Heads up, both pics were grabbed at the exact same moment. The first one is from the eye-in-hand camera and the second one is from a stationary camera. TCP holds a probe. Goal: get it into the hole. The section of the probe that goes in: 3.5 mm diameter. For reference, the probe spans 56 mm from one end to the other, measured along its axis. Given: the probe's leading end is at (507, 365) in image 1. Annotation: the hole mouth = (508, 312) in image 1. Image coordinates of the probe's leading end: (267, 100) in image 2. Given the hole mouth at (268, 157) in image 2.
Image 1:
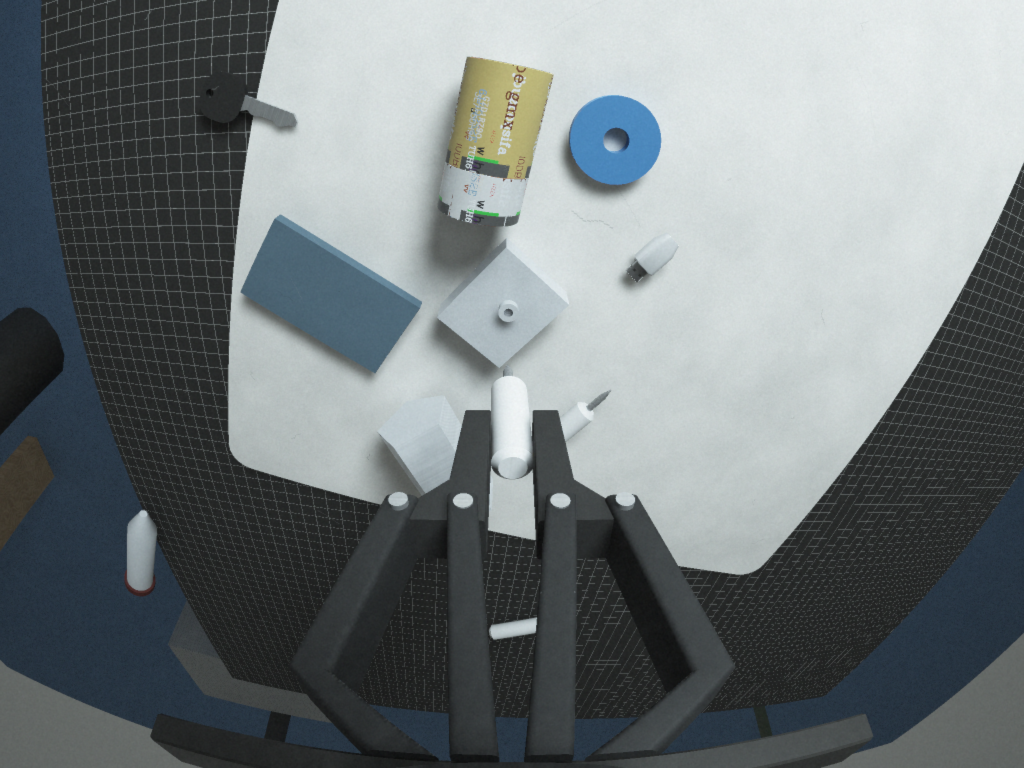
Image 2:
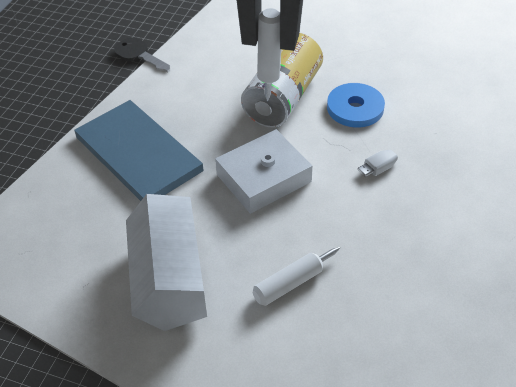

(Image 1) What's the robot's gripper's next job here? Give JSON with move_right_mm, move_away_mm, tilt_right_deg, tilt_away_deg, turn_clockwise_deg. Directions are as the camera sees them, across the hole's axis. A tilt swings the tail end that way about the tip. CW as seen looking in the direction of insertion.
{"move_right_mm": 0.1, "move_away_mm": 0.2, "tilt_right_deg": -2, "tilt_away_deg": 1, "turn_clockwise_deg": 0}
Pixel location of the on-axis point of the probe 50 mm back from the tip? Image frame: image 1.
(512, 453)
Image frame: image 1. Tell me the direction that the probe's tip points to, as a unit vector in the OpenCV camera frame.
[-0.03, -0.54, 0.84]
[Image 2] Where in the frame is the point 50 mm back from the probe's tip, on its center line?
(270, 23)
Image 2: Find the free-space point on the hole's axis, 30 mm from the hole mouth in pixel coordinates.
(267, 120)
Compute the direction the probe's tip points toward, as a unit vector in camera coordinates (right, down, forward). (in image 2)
[-0.02, 0.66, 0.75]
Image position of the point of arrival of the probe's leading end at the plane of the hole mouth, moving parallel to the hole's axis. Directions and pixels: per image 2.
(267, 157)
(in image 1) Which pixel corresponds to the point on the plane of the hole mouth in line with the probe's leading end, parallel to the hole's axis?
(508, 312)
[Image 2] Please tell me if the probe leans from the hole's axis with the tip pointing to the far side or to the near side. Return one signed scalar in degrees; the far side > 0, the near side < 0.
0
